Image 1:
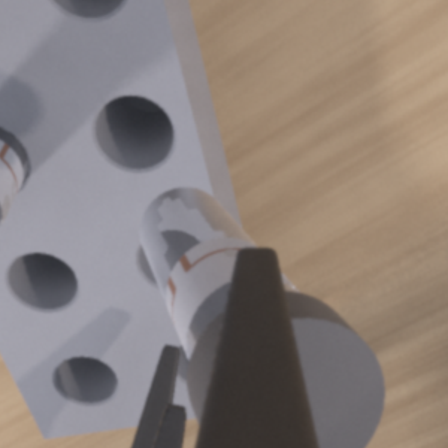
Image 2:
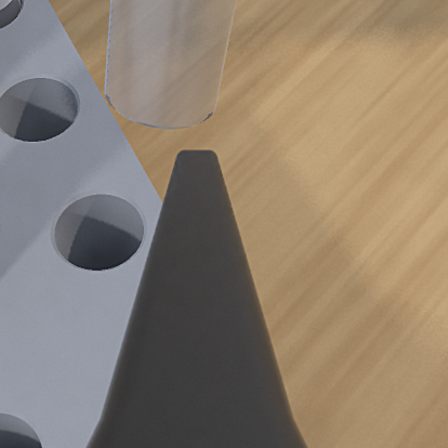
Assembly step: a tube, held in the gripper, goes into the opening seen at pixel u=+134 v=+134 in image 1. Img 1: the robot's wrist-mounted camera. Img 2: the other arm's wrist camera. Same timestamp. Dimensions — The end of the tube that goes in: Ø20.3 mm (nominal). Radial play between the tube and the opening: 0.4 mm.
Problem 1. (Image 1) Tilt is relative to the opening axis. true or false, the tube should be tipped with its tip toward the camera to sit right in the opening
true
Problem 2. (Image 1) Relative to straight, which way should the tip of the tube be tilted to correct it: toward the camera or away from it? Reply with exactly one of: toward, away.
toward
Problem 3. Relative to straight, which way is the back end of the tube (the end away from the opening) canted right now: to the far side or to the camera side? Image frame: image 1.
Camera side
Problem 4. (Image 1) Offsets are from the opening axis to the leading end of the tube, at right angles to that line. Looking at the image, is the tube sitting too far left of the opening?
No
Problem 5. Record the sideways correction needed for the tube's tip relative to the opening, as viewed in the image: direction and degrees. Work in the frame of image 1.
Right, 9°
